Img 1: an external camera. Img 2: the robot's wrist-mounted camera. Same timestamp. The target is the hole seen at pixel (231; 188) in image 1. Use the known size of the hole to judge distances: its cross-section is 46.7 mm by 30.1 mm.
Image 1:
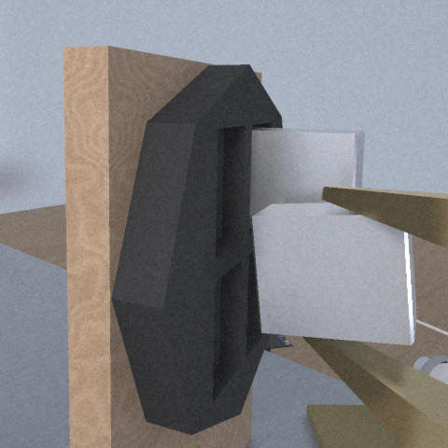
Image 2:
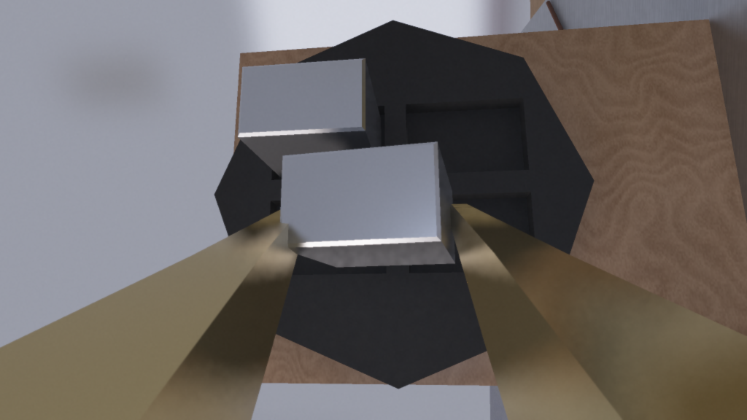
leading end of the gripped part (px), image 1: [264, 265]
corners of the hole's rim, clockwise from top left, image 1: [217, 128], [245, 125], [242, 239], [215, 258]
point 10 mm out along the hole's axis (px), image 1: [256, 190]
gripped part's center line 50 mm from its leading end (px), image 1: [409, 269]
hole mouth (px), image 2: [326, 235]
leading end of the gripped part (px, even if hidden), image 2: [394, 230]
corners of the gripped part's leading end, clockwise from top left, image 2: [340, 201], [449, 194], [452, 261], [340, 264]
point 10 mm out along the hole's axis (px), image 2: [320, 231]
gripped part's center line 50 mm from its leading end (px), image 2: [356, 195]
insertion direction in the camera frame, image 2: [0.12, 0.22, 0.97]
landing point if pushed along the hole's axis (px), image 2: [397, 236]
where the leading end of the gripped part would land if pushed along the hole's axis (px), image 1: [228, 260]
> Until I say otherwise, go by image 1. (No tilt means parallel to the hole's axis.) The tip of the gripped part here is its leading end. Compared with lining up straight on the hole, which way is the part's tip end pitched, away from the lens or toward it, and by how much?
Away from the lens, 2°
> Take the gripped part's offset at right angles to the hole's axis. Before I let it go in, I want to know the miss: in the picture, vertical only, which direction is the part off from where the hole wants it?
Down
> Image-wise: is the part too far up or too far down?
Too far down
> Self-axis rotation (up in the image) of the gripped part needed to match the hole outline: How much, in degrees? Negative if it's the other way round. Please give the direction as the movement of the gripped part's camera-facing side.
0
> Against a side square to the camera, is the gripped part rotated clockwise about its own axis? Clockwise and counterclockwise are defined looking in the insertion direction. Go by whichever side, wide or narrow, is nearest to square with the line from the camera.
no
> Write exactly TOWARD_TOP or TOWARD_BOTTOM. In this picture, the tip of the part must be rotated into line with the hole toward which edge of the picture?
TOWARD_TOP
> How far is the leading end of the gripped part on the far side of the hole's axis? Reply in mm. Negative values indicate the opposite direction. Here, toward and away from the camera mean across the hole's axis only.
5.6
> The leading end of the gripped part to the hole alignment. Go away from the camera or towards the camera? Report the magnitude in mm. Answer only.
towards, 5.6 mm
